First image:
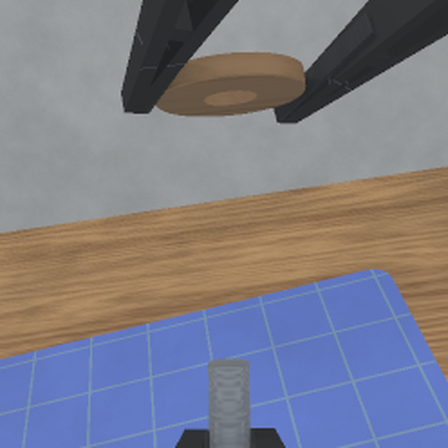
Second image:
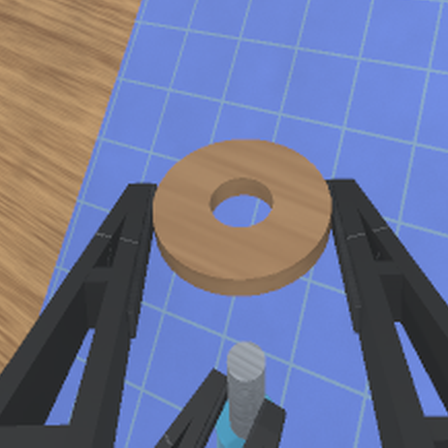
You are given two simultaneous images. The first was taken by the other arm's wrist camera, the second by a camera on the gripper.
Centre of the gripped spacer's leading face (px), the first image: (230, 98)
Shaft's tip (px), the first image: (228, 362)
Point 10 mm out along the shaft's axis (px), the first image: (227, 315)
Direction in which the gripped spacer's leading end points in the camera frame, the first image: [0.10, 0.99, -0.08]
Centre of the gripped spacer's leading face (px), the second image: (242, 219)
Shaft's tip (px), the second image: (246, 360)
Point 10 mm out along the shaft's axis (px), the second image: (245, 337)
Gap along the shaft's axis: 55.1 mm
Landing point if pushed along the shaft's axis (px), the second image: (246, 372)
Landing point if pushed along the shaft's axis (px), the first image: (234, 365)
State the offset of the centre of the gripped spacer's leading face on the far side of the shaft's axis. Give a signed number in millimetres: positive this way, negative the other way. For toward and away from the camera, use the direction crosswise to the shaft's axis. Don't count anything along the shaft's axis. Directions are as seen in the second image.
-2.5
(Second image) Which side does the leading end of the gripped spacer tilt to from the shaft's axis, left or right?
Right
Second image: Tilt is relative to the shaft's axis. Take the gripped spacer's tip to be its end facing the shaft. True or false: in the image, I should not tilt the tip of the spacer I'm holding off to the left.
False
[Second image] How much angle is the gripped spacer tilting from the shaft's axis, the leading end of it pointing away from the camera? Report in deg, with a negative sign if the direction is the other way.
-6.5
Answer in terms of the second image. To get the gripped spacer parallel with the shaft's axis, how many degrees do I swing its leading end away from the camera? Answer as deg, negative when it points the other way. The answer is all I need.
6.5
